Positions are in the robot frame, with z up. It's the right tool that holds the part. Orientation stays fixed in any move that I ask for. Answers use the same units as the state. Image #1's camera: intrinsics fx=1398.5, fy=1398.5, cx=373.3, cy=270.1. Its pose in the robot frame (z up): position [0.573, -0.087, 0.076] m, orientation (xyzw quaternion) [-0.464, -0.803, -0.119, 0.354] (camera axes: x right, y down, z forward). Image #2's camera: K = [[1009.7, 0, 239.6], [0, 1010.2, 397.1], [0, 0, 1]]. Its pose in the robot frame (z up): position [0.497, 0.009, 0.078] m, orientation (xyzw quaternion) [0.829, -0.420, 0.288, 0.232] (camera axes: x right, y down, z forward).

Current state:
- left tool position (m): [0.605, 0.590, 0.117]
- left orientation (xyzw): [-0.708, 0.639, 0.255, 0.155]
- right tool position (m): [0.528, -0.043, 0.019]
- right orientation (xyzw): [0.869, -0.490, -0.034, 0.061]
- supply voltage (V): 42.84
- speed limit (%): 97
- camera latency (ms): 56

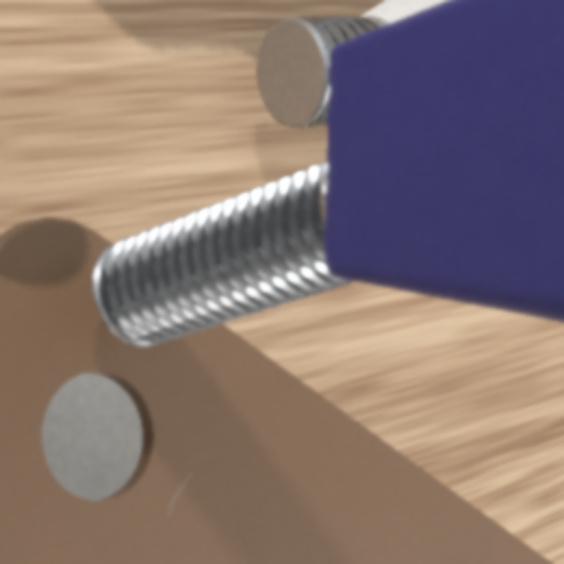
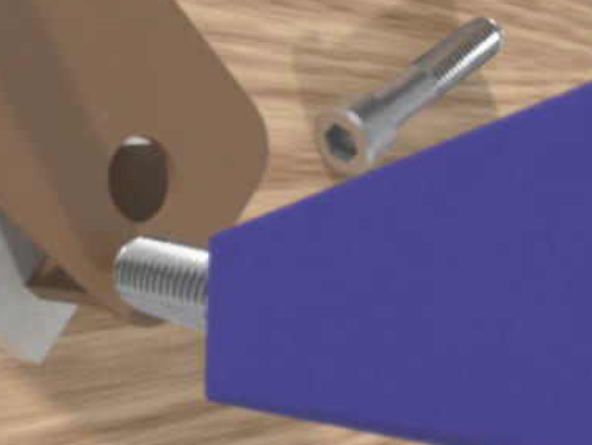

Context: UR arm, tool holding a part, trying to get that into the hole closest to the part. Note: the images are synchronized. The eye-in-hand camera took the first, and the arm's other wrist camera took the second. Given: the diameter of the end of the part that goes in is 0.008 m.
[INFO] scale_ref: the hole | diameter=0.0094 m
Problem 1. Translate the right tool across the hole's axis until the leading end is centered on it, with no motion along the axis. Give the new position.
[0.537, -0.039, 0.019]
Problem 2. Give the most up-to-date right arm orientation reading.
[0.869, -0.490, -0.034, 0.061]
